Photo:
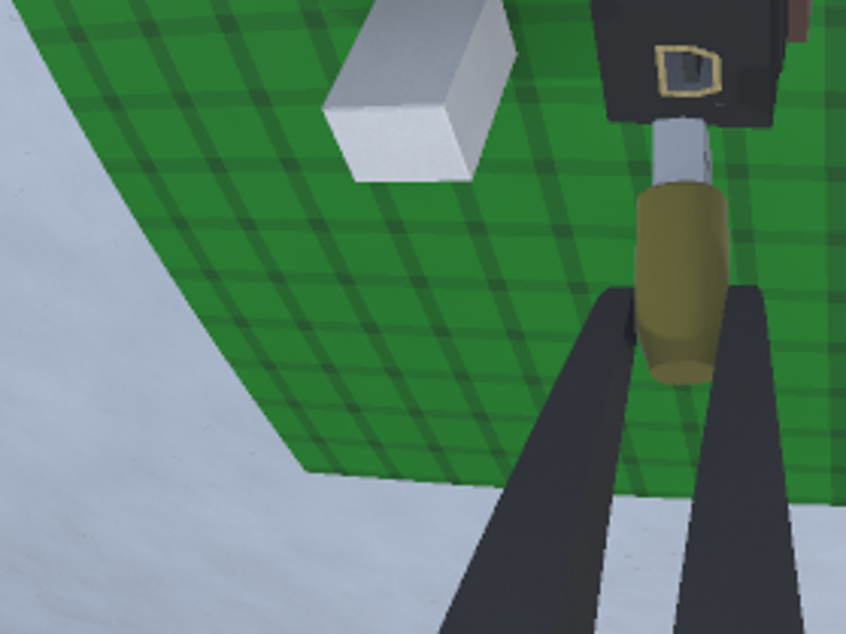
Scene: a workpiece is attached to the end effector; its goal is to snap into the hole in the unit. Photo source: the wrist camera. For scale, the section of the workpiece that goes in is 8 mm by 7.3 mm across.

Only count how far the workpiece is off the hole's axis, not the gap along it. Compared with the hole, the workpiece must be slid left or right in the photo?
Left
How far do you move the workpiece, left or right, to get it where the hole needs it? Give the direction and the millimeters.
1.0 mm left
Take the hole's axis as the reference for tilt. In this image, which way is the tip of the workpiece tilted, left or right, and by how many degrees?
Left, 9 degrees
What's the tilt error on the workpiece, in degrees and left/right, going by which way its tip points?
9° left
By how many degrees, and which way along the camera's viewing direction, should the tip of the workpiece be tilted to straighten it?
13° away from the camera
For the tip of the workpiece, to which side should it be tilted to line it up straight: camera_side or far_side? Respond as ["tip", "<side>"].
["tip", "far_side"]
